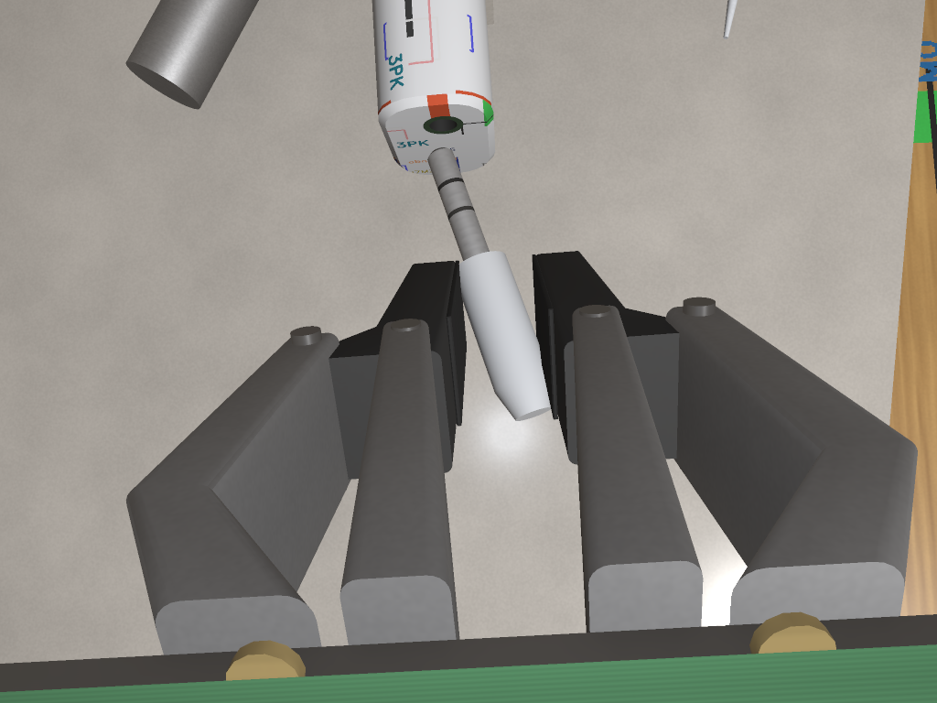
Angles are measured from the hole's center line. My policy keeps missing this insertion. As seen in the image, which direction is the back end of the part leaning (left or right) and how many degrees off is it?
Right, 15 degrees

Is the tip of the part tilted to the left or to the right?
The tip is tilted to the left.

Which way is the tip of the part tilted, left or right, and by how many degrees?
Left, 15 degrees

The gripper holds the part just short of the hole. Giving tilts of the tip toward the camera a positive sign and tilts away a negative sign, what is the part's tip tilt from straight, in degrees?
-9°

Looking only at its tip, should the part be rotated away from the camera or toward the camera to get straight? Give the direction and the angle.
Toward the camera, 9°

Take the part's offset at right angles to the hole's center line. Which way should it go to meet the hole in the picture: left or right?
Right
